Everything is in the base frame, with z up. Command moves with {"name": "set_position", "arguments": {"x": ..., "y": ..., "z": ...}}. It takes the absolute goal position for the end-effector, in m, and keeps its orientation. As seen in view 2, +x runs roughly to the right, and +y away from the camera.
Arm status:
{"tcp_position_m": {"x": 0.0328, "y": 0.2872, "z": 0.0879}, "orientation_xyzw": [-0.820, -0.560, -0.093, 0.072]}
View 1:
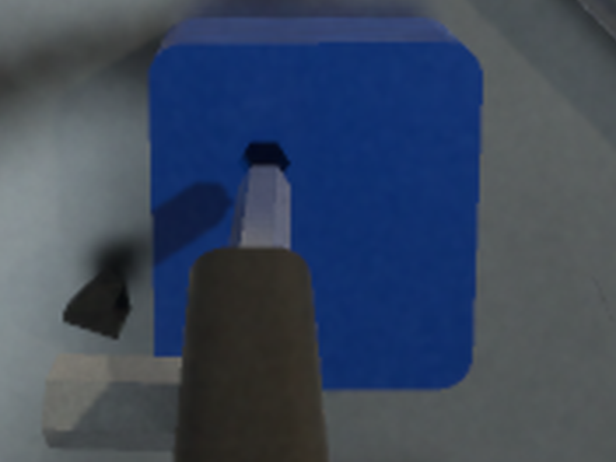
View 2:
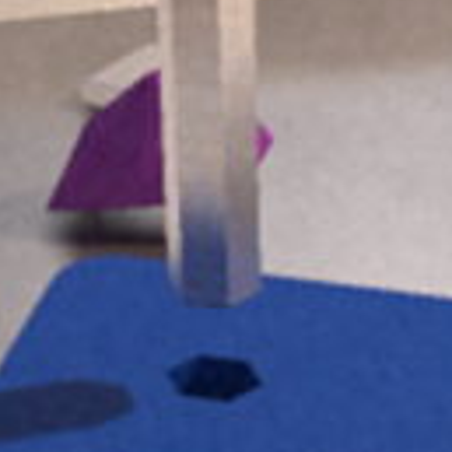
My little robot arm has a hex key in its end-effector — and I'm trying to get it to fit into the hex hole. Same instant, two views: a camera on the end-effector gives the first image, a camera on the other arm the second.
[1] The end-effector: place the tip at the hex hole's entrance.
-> {"name": "set_position", "arguments": {"x": 0.0329, "y": 0.2875, "z": 0.0771}}
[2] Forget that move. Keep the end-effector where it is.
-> {"name": "set_position", "arguments": {"x": 0.0328, "y": 0.2872, "z": 0.0879}}
